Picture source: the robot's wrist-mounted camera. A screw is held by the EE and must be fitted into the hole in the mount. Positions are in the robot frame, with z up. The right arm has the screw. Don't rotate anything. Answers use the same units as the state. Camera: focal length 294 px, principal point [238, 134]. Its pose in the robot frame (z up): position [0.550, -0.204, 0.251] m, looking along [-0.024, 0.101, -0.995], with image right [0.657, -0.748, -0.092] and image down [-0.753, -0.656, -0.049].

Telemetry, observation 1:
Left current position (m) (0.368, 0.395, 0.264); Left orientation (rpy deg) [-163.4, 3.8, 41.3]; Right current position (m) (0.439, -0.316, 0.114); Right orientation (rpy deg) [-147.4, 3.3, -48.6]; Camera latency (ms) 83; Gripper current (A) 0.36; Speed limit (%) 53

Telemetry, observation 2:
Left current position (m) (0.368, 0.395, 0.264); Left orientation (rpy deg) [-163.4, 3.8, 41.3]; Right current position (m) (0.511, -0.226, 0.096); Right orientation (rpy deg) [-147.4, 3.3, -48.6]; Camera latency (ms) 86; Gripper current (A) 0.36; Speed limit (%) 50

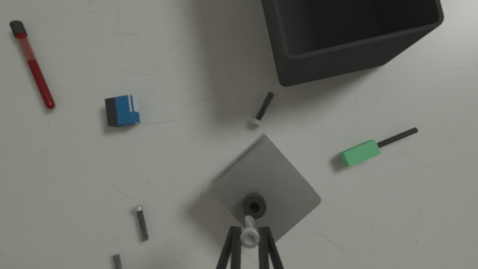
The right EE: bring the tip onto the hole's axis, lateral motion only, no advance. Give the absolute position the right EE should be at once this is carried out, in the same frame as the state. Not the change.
(0.514, -0.228, 0.096)

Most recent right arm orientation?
[-147.4, 3.3, -48.6]
